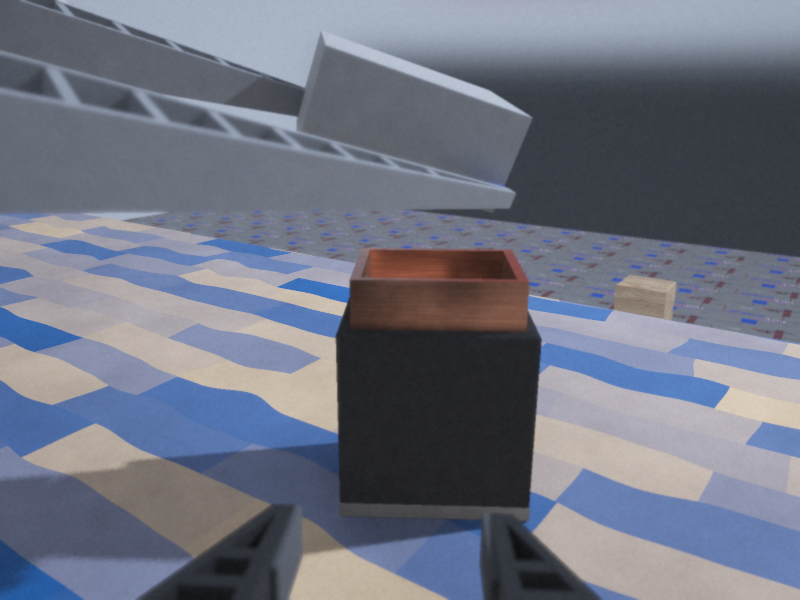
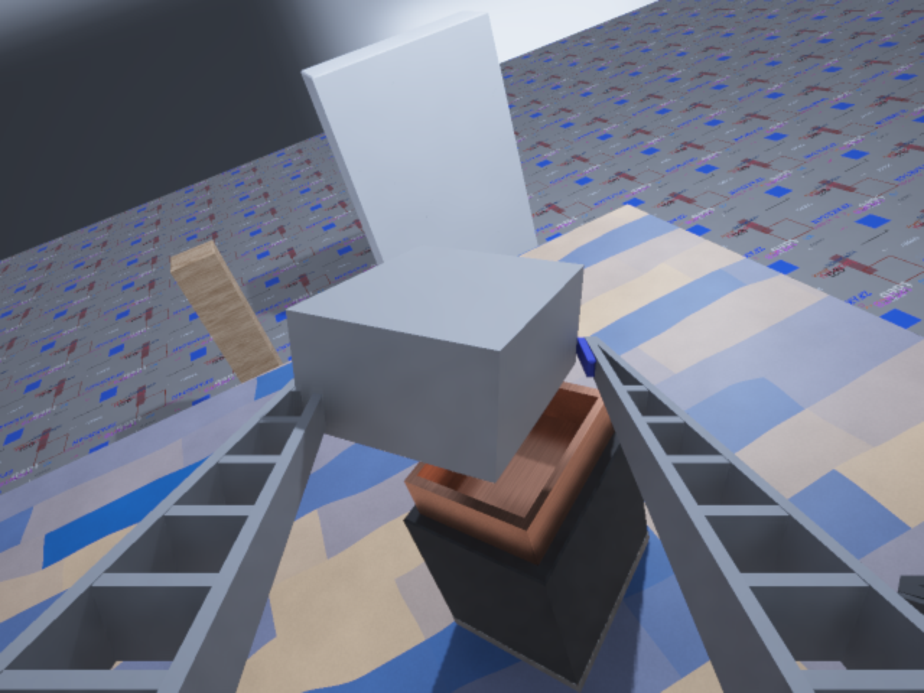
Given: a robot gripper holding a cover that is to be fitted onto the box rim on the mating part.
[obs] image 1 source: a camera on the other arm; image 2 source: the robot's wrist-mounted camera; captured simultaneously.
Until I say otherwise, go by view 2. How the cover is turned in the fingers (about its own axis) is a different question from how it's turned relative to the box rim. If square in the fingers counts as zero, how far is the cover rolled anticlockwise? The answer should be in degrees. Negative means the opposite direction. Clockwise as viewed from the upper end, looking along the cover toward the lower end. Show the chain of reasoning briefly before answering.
Across its lower end, its midline runs from (371, 374) to (542, 414)
Square in the fingers, that would run from (357, 393) to (546, 393)
So it's rolled about 26° clockwise
Answer: -26
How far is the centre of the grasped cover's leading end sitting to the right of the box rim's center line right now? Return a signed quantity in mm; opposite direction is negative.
-10.1
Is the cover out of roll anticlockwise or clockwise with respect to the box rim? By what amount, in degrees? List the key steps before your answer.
Across its lower end, its midline runs from (371, 374) to (542, 414)
Matched to the box rim, that would run from (382, 368) to (534, 422)
So it's rolled about 11° anticlockwise
Answer: 11 degrees anticlockwise
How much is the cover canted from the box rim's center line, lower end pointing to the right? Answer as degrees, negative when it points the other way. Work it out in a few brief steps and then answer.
Lower end at (451, 393)
20 mm back along its center line: (451, 310)
If it were straight, that would be at (426, 323)
The difference has a component of 27.8 px to the right
At about 4.73 px/mm, that's 27.8 / 4.73 = 5.9 mm
Its upper end leans asin(5.9 / 20) = 17° that way, so its lower end points to the left
Answer: -17
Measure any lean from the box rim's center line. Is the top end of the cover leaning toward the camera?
No
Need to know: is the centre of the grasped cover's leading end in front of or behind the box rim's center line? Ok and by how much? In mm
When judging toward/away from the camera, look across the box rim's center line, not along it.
10.5 mm in front
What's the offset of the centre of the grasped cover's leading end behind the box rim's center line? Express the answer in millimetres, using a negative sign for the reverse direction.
-10.5
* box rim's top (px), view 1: (437, 263)
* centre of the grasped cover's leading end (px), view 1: (388, 162)
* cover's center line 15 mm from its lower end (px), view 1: (405, 110)
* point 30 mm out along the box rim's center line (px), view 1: (440, 160)
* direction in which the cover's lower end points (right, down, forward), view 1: [-0.33, 0.87, 0.38]
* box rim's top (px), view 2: (509, 435)
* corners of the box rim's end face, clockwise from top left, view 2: (496, 366), (610, 391), (526, 531), (403, 480)
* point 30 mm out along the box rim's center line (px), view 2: (482, 350)
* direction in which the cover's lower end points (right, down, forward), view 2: [0.00, 0.92, 0.40]
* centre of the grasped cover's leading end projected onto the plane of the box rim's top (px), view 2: (482, 475)
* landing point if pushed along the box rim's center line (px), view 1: (388, 263)
